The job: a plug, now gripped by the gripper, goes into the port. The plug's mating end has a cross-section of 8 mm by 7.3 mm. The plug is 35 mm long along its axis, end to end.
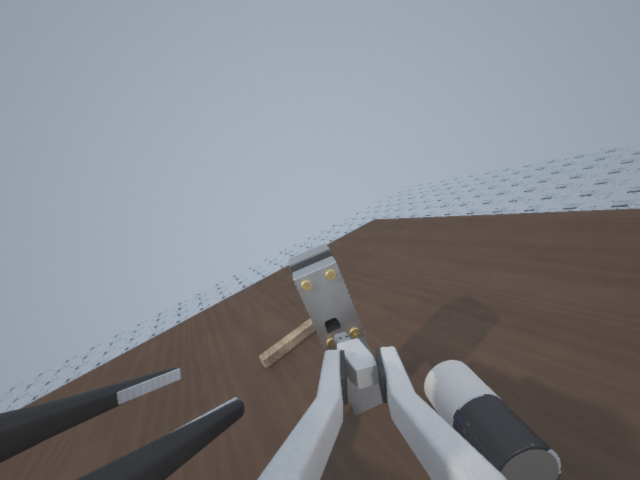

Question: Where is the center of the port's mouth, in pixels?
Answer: (332, 325)

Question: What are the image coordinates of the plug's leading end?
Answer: (340, 338)

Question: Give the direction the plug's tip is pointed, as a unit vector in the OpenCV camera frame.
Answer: [-0.25, -0.11, 0.96]

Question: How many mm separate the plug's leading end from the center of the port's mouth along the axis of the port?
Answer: 10.2 mm

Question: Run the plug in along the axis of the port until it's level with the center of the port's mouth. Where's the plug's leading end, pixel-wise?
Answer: (337, 329)

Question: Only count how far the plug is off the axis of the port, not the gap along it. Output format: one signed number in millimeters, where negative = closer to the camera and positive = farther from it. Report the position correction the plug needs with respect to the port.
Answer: -3.7

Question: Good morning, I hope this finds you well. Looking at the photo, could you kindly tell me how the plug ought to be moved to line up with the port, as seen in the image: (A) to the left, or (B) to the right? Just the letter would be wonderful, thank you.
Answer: A

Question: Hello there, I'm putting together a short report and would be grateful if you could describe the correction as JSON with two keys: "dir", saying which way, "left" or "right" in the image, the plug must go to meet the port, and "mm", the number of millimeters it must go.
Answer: {"dir": "left", "mm": 1.5}

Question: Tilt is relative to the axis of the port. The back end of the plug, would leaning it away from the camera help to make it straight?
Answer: Yes

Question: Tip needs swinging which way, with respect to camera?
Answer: Toward the camera.

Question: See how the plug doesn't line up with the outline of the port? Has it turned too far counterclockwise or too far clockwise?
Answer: clockwise

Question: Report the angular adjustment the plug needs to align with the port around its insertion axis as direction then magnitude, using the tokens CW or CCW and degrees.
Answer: CCW 15
